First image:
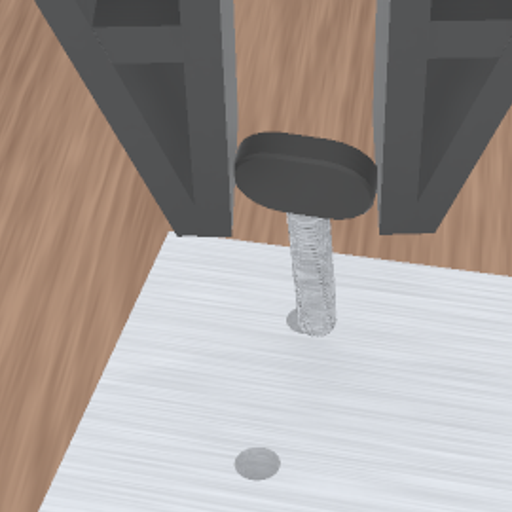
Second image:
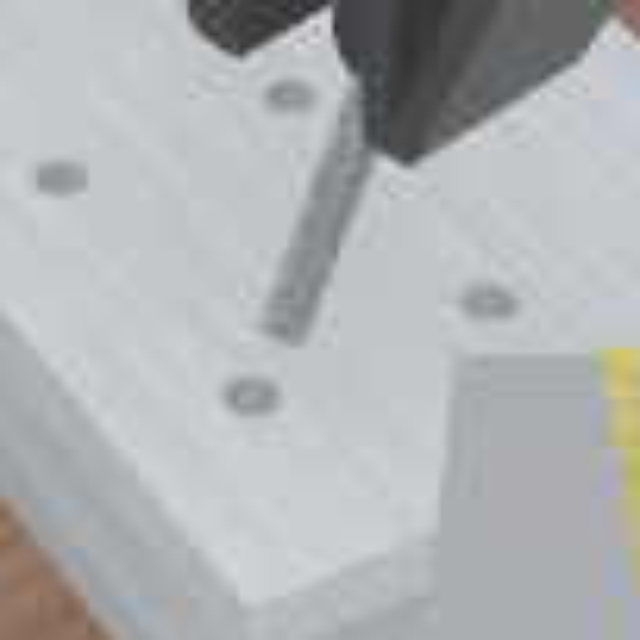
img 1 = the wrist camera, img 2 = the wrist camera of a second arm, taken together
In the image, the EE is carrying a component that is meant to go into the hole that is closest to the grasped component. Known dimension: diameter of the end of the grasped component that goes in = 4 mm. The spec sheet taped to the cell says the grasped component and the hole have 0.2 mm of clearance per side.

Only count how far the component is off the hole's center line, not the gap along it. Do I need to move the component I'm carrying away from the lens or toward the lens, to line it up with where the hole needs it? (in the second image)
I need to move it toward the lens.
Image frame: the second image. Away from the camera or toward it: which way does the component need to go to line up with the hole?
toward
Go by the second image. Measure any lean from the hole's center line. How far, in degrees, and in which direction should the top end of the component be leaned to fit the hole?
16.9° to the left
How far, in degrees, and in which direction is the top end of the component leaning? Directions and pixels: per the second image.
16.9° to the right
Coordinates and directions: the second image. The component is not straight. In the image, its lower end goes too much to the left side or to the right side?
left
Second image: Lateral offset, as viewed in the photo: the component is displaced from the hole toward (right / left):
Right
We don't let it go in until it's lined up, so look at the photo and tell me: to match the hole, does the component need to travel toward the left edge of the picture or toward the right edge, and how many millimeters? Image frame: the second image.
Toward the left edge, 2.1 mm
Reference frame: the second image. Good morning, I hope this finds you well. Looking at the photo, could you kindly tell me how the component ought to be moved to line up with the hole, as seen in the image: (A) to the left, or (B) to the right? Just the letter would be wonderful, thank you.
A
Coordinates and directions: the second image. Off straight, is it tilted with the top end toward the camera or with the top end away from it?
Top away
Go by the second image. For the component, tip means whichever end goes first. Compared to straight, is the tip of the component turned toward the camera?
Yes
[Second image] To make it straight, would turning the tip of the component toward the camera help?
No
